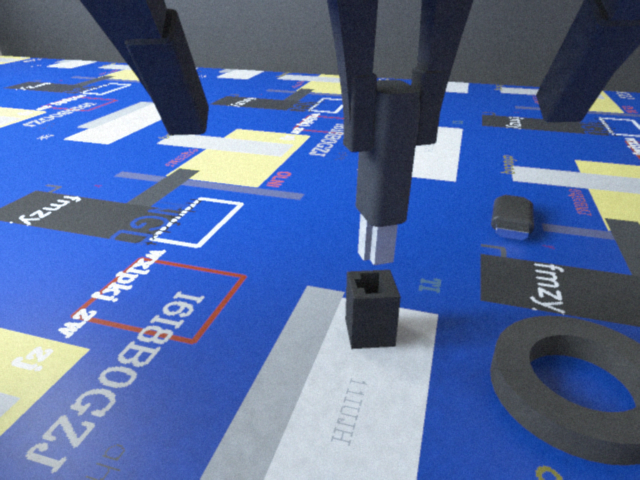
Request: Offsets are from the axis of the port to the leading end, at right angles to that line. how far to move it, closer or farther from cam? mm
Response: closer, 3.6 mm
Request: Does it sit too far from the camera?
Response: Yes.
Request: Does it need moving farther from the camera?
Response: No.
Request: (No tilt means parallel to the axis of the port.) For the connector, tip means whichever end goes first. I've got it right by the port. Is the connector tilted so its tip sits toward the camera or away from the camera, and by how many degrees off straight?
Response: Tip away from the camera, 2°
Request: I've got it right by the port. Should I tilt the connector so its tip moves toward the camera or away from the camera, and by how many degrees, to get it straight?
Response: Tip toward the camera, 2°
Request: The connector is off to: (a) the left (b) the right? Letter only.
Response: b
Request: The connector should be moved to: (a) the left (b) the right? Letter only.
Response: a
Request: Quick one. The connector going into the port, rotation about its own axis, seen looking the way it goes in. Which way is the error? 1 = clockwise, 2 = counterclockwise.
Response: 2
